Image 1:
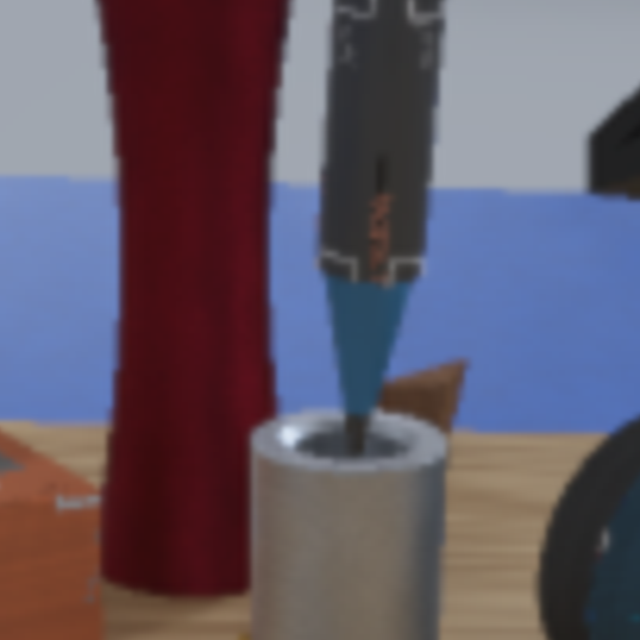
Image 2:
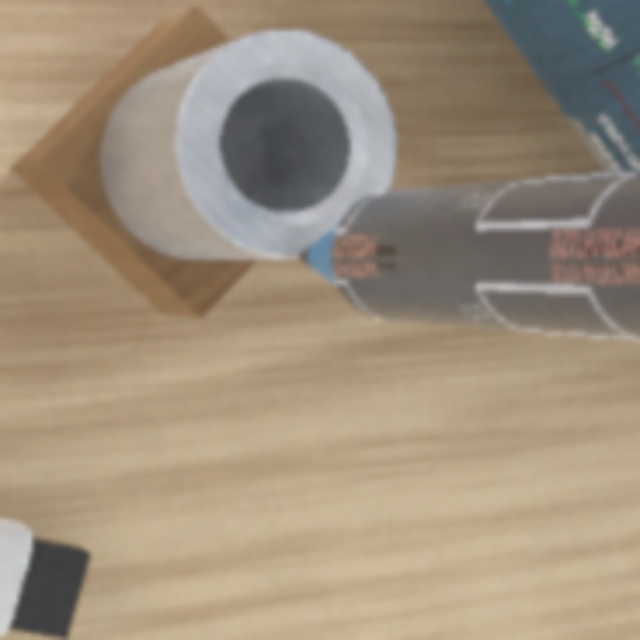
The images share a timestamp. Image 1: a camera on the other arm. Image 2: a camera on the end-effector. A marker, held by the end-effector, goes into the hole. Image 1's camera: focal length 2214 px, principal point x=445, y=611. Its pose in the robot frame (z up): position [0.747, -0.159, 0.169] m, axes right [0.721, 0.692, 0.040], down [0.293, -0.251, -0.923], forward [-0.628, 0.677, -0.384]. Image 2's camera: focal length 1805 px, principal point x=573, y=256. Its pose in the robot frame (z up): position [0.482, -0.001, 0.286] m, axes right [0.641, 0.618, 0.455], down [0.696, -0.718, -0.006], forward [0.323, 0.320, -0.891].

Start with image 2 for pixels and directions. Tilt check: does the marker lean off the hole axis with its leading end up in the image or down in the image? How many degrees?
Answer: Up, 1°
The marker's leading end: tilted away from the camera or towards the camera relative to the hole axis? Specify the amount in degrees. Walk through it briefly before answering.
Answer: Leading end at x=304, y=255
50 mm back along its center line: x=484, y=255
If it were straight, that would be at x=463, y=253
The difference has a component of 20.6 px away from the camera
At about 9.02 px/mm, that's 20.6 / 9.02 = 2.3 mm
Its back end leans asin(2.3 / 50) = 3° that way, so its leading end points towards the camera
So: Towards, 3°
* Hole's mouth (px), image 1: x=350, y=438
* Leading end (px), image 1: x=355, y=456
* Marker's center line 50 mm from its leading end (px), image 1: x=381, y=102
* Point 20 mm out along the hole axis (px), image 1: x=353, y=306
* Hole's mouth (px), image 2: x=290, y=144
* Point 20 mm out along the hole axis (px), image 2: x=344, y=134
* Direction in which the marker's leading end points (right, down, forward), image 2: [-0.50, 0.00, 0.87]
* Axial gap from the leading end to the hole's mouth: 2.1 mm
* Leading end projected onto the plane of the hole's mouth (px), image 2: x=299, y=256
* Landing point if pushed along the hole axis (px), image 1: x=354, y=469
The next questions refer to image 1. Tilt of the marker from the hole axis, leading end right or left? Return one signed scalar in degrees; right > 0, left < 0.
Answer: -3
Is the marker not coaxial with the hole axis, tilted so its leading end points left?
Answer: Yes
